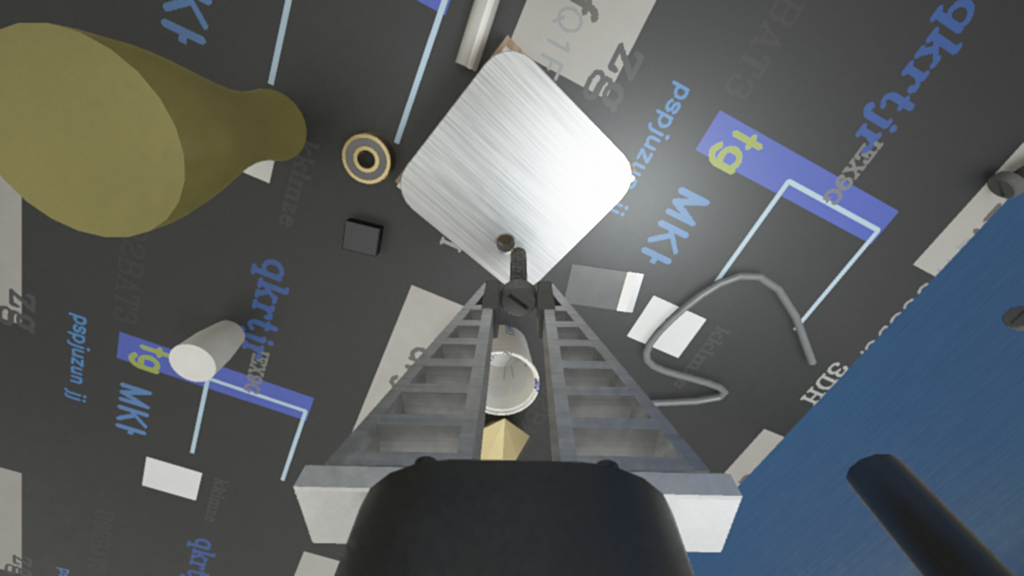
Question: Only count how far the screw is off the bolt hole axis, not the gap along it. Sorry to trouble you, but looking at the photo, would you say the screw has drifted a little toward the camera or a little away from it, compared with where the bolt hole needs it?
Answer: away
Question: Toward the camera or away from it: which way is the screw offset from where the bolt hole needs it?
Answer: Away
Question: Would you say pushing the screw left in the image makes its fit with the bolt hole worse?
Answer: No
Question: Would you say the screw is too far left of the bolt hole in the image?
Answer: No
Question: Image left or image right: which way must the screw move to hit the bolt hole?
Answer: Image left
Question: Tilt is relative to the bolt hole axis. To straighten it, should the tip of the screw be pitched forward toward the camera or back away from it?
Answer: The tip should be pitched back away from the camera.
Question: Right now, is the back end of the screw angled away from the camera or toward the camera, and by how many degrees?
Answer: Away from the camera, 9 degrees
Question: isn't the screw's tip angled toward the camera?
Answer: yes
